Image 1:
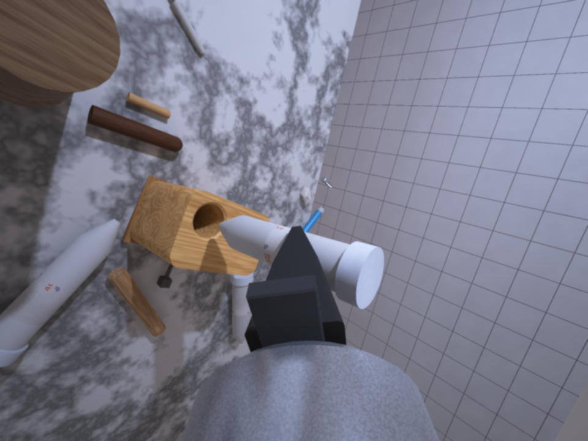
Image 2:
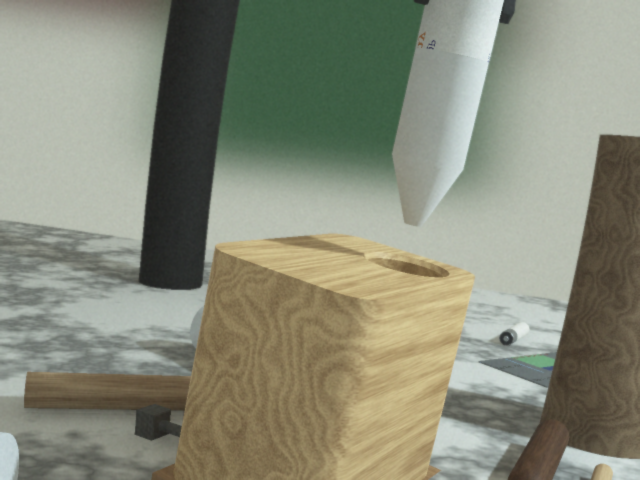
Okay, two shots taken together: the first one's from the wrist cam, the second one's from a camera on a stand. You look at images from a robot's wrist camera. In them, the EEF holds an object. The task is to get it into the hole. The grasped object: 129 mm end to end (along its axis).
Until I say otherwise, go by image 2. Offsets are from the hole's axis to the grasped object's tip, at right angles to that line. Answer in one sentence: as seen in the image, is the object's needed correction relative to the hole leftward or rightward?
Its needed correction is rightward.
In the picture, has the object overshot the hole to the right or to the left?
It has overshot to the left.
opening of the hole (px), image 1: [210, 221]
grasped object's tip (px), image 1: [222, 226]
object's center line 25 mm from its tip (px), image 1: [241, 232]
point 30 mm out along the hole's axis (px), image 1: [231, 229]
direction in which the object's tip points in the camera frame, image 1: [-0.76, -0.19, 0.62]
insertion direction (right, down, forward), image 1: [-0.76, -0.19, 0.62]
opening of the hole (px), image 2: [406, 264]
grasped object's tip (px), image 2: [412, 224]
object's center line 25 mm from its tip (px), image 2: [427, 159]
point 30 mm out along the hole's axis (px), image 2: [423, 187]
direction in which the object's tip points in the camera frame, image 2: [-0.20, 0.96, 0.18]
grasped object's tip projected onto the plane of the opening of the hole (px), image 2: [403, 263]
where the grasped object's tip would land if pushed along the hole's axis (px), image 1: [211, 222]
